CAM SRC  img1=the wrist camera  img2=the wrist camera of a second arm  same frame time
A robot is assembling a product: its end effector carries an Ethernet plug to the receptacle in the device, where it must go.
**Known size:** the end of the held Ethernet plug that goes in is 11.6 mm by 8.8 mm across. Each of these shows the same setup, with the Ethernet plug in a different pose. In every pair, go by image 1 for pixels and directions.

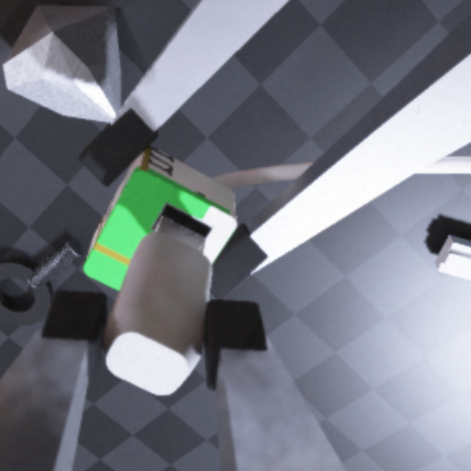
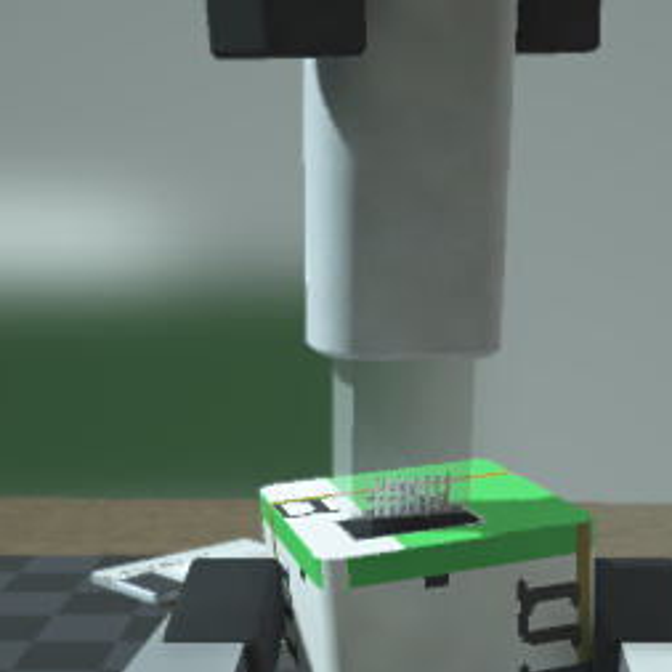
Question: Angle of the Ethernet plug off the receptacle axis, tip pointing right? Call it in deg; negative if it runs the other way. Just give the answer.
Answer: +3.4

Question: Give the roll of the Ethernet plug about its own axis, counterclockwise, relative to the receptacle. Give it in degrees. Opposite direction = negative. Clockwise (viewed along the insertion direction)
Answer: +1.7

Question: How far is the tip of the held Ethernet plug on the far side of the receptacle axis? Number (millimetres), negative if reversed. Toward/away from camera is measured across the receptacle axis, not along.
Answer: +2.2
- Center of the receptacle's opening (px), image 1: (182, 228)
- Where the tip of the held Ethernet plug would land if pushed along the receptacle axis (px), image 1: (178, 236)

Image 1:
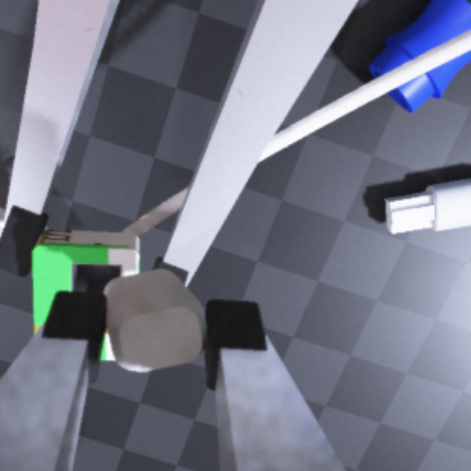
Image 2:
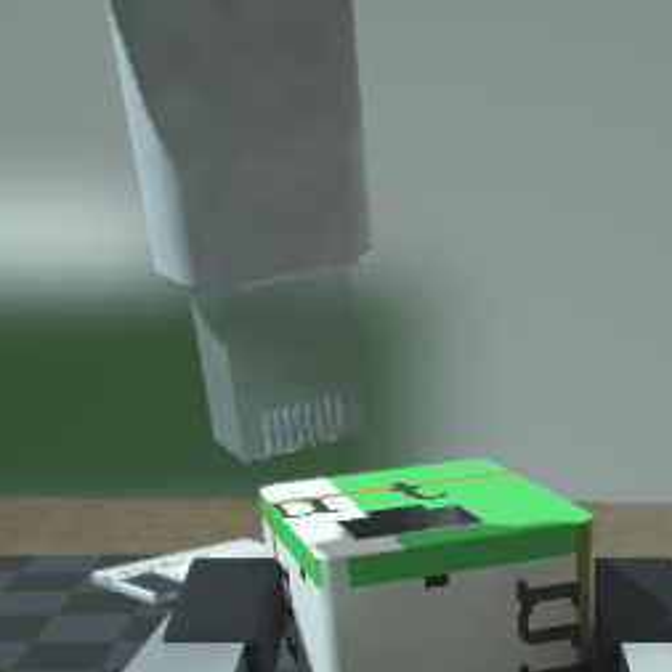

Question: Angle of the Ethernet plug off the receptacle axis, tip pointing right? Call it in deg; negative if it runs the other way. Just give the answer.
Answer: -2.9

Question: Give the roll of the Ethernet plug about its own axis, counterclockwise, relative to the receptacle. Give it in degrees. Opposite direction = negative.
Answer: +13.0

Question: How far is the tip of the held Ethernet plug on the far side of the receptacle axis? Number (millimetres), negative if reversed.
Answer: -1.4
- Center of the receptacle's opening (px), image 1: (96, 278)
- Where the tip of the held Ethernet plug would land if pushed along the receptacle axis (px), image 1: (138, 277)

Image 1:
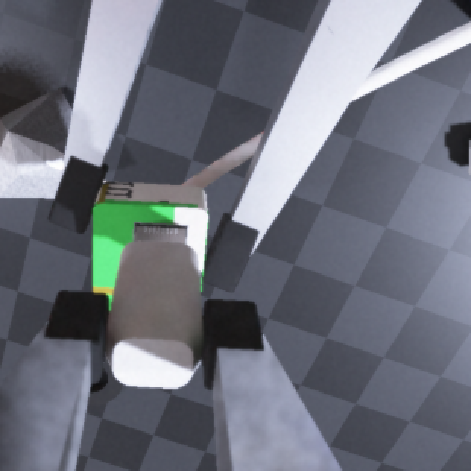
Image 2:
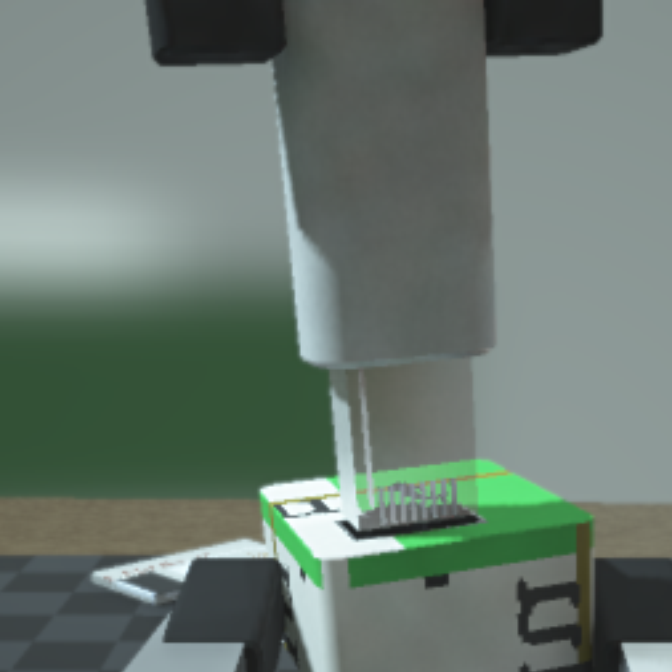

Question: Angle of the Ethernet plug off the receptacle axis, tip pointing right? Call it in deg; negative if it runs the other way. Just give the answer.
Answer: 0.0

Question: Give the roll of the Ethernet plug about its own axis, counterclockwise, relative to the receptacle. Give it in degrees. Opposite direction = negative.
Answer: 0.0

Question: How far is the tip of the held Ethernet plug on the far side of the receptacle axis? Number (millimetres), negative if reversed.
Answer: 0.0
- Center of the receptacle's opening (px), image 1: (160, 239)
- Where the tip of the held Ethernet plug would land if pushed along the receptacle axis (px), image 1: (160, 239)

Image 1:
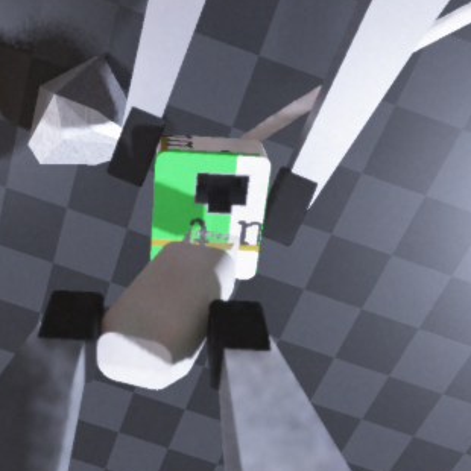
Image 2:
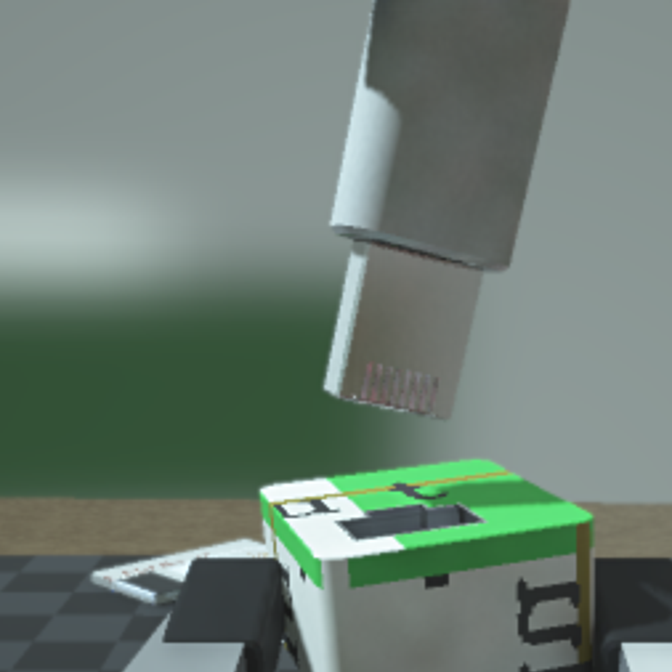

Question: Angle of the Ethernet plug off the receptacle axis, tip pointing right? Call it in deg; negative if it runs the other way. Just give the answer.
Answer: +16.8

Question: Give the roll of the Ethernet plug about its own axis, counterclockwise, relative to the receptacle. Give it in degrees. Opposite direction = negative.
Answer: 0.0

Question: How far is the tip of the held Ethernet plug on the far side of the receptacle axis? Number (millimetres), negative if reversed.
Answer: +9.6
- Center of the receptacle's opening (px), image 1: (221, 189)
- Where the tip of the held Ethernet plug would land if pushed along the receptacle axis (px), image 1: (212, 229)
